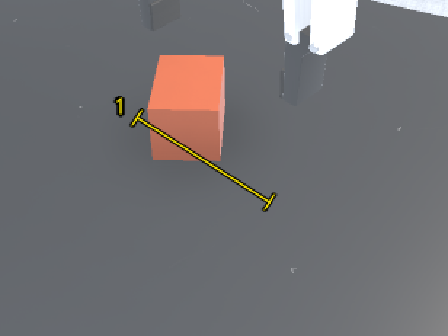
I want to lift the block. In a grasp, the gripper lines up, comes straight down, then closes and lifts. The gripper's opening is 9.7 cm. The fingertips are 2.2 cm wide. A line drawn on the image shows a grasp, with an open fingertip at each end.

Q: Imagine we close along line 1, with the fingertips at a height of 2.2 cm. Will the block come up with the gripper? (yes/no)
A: no
